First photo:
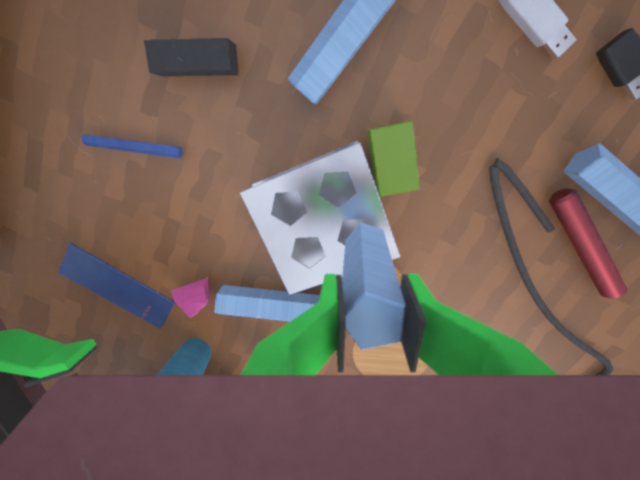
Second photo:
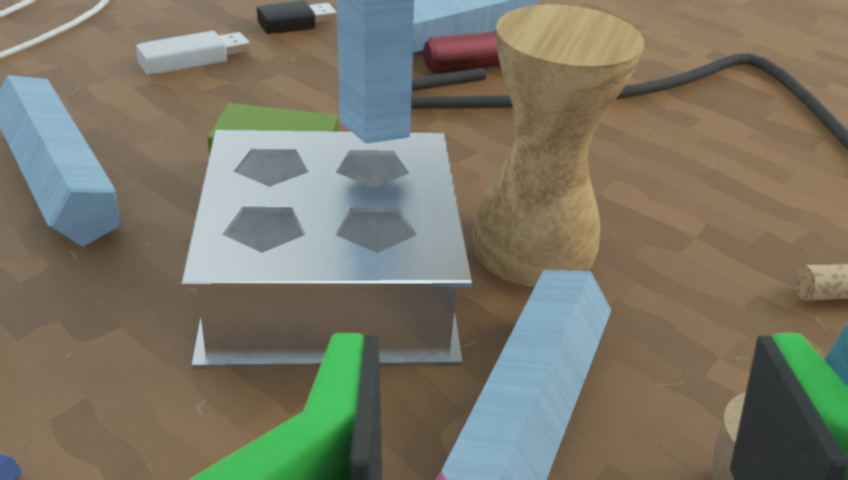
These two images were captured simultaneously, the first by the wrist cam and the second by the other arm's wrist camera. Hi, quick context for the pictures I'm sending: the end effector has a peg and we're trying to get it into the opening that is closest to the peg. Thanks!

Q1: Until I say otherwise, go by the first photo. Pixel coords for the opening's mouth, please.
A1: (355, 234)
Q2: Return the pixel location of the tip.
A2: (365, 240)
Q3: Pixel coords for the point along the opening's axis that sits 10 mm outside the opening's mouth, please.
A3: (355, 239)
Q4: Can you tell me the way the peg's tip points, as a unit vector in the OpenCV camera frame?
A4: [0.10, -0.32, 0.94]
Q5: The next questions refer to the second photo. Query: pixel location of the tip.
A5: (378, 125)
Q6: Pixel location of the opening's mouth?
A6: (372, 166)
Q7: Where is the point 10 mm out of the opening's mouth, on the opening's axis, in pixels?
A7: (373, 139)
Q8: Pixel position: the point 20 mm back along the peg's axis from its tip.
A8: (379, 68)
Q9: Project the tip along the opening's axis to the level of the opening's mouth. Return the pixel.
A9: (377, 157)
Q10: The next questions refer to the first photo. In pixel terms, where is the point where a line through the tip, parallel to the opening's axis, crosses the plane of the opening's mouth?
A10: (364, 234)
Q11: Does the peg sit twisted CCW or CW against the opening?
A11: It sits twisted 23° CW.
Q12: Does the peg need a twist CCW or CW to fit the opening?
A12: It needs a 23° twist CCW.
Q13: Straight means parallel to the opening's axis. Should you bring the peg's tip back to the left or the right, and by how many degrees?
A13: The left, 2°
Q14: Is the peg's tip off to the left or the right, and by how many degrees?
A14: The right, 2°
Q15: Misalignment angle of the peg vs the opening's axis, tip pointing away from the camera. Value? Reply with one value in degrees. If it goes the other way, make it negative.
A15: 1
